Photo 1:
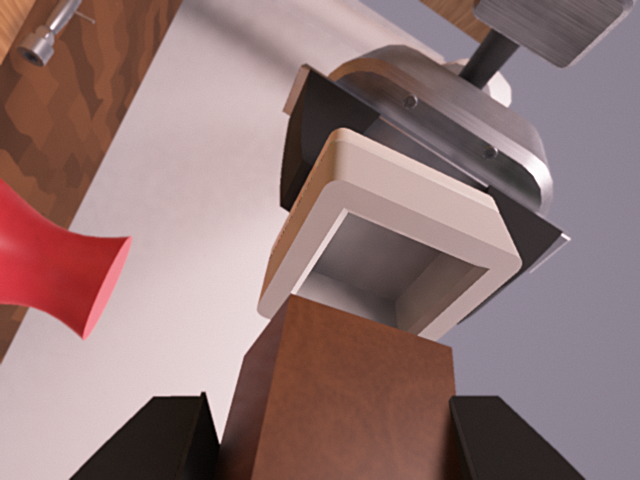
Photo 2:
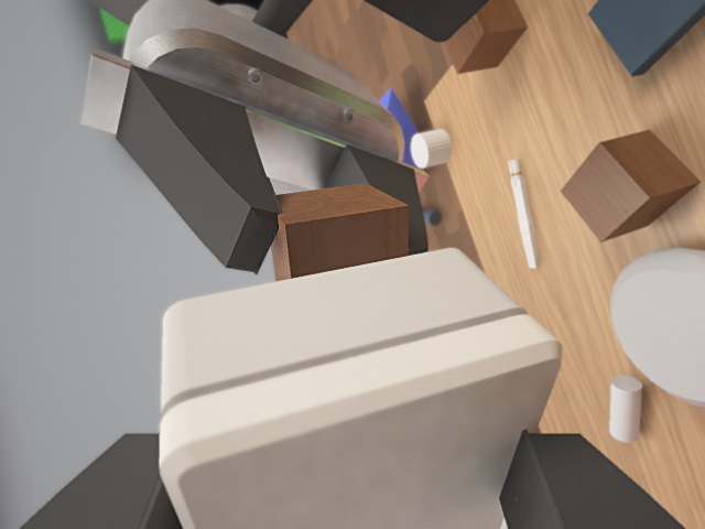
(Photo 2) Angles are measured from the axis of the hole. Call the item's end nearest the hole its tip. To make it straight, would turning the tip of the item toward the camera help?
No
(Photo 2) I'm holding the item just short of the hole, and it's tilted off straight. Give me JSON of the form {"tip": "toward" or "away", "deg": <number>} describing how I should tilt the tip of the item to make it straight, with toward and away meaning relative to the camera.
{"tip": "away", "deg": 10}
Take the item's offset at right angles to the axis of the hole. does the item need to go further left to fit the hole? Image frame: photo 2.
yes
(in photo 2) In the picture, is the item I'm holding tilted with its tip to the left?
No
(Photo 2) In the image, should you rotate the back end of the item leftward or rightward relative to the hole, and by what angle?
Rightward, 4°
